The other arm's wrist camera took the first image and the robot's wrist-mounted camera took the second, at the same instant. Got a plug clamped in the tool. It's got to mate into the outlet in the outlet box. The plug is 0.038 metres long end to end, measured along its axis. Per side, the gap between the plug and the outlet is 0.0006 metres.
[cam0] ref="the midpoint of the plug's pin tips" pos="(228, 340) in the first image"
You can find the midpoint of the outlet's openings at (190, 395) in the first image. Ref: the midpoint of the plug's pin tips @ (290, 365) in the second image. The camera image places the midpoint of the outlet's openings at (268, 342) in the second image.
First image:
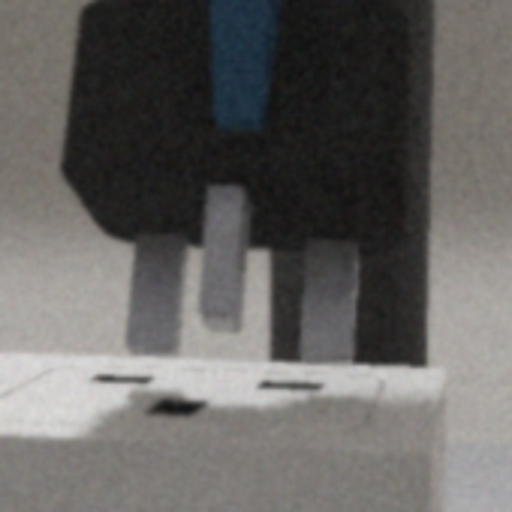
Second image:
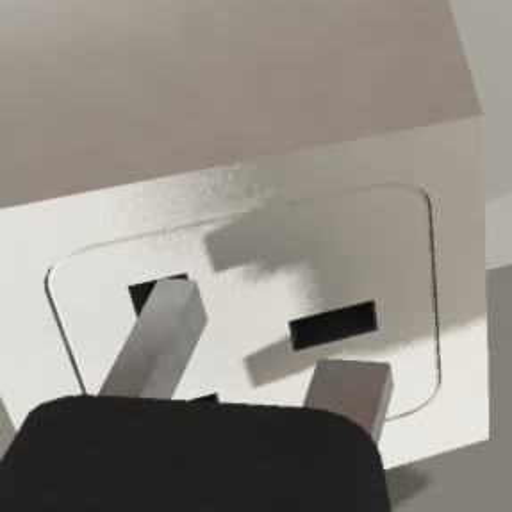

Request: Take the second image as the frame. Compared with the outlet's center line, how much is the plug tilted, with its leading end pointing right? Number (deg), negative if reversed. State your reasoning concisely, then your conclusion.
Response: Leading end at (290, 365)
10 mm back along its center line: (257, 455)
If it were straight, that would be at (295, 452)
The difference has a component of 39.4 px left
At about 10.65 px/mm, that's 39.4 / 10.65 = 3.7 mm
Its rear end leans asin(3.7 / 10) = 22° that way, so its leading end points right
Answer: +22
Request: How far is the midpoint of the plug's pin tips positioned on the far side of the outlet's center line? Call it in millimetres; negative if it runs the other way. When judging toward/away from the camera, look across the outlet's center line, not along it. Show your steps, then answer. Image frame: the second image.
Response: The second image: leading end at (290, 365), outlet at (268, 342)
The first image: leading end at (228, 340), outlet at (190, 395)
Let g be the gap along the axis, d the offset away from the second image's camera, and s the offset to the right in the second image
s ≈ 2.2 mm
In the second image it looks 2.8 mm out along the axis: 0.81 g + 0.59 d - 0.01 s = 2.8
In the first image it looks 4.5 mm across the axis (right is positive): -0.96 d - 0.28 s = 4.5
Solving: g = 7.4 mm, d = -5.3 mm
Answer: -5.3
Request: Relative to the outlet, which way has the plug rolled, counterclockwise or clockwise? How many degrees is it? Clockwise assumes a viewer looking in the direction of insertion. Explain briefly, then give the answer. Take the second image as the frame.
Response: Across its leading end, its midline runs from (187, 359) to (393, 371)
Matched to the outlet, that would run from (186, 357) to (393, 373)
So it's rolled about 2° counterclockwise
Answer: Counterclockwise, 2°
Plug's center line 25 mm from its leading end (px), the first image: (243, 145)
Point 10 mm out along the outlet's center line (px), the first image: (190, 314)
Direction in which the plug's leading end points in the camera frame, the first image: [-0.09, 0.95, -0.31]
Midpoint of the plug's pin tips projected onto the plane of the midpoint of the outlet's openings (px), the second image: (286, 309)
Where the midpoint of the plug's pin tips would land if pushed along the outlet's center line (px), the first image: (227, 401)
